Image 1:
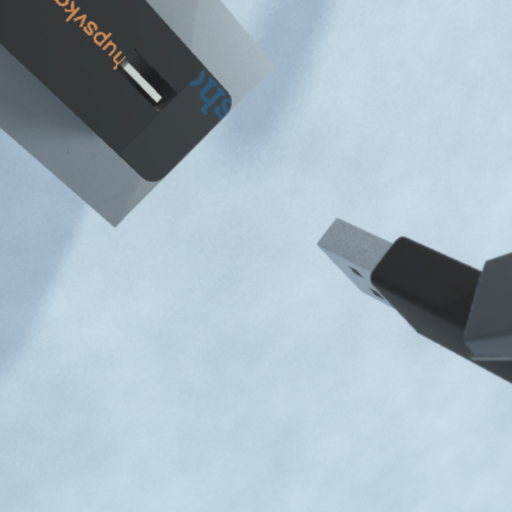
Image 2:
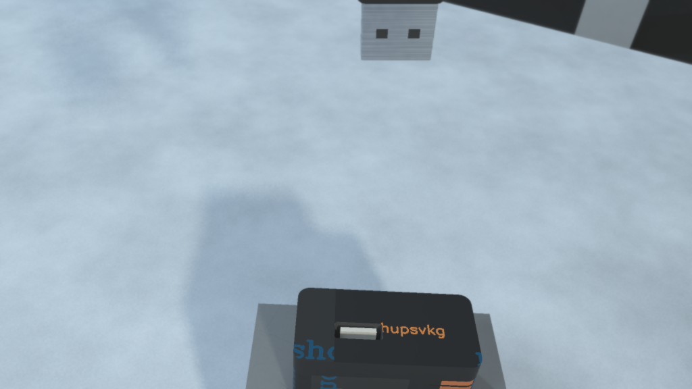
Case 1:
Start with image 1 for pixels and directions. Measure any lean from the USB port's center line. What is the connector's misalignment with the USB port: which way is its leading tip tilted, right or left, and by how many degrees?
Left, 11 degrees
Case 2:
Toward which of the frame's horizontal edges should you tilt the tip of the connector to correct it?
Toward the top edge
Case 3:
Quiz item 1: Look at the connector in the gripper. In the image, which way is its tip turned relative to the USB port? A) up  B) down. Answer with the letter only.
B
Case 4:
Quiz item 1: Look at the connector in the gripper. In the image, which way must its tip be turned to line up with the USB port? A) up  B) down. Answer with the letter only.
A
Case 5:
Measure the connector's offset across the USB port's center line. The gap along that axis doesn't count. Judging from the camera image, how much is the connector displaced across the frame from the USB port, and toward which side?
0.9 mm toward the right
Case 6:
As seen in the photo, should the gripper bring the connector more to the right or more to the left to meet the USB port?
It should bring it more to the left.
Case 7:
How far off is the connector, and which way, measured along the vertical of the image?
0.7 mm toward the top
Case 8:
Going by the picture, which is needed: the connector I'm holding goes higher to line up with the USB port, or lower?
lower
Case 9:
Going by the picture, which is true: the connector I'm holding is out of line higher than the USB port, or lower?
higher
